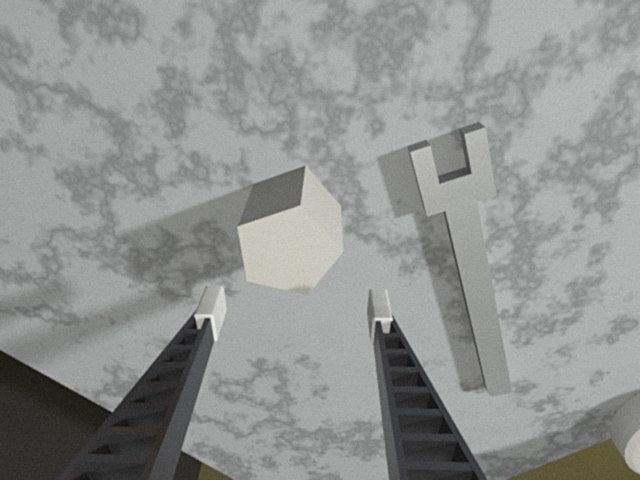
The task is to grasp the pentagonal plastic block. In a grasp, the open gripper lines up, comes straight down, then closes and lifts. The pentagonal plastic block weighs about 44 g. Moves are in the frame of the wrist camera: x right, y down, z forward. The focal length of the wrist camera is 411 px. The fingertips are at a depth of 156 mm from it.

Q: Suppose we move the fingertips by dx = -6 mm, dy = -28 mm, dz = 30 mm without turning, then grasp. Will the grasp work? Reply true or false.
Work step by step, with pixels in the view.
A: Open fingertips: (227, 227) and (346, 230)
Their height above the table: 17 mm
Way in: clear.
The fingers overlap it by 24 mm from their tips.
Width at the pads: 40 mm
Once gripped, the pads press on it head-on.
Weight: about 44 g
Center of mass: (291, 228), 3 mm horizontally from the middle of where it's gripped
The pads can hold that.
Answer: true
